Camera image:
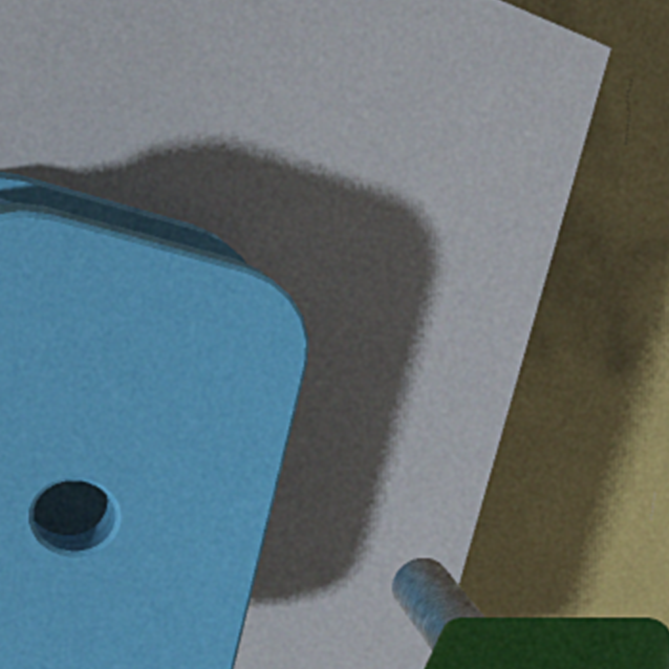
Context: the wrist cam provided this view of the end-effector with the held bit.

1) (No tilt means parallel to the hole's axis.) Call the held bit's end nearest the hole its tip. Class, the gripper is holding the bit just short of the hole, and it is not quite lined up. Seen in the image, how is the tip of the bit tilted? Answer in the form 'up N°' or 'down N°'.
up 3°
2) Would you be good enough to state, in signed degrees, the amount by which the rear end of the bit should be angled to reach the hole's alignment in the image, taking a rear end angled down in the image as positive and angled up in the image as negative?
-3°
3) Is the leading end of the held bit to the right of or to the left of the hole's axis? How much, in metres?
Right, 0.0252 m
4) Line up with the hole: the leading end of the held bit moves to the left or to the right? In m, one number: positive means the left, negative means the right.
0.0252
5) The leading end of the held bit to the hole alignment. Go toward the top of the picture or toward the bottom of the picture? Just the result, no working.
Up
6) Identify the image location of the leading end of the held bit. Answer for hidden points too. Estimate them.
x=418, y=582
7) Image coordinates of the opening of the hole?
x=75, y=517
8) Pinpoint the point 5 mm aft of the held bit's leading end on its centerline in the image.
x=436, y=605
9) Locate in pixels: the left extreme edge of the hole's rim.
x=35, y=525
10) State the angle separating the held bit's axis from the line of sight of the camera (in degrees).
30°
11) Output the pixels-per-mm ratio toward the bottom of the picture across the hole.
11.1
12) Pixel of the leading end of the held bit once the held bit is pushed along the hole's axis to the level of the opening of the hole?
x=373, y=532
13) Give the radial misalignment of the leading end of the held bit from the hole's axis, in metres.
0.0261 m
